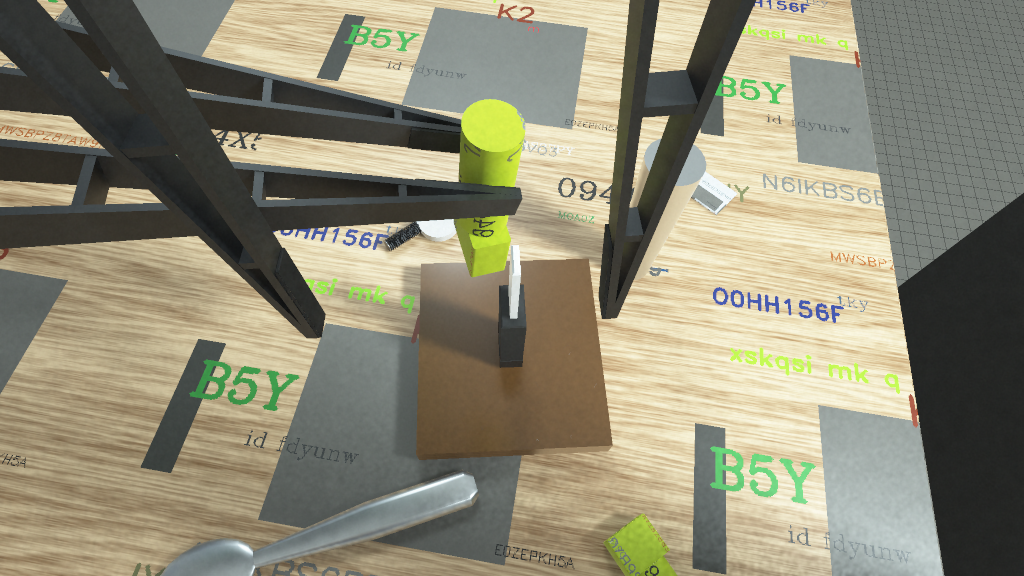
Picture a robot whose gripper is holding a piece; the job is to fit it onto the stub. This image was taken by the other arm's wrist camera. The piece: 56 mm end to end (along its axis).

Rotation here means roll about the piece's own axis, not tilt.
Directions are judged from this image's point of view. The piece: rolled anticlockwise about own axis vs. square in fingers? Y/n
yes
